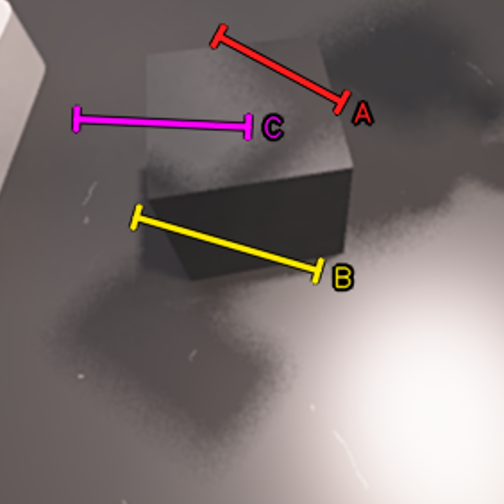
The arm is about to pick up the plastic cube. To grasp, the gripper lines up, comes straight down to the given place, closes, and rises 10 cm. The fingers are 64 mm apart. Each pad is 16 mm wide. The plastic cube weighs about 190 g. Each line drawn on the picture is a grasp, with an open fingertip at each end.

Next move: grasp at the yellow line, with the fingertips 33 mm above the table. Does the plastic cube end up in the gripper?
No.
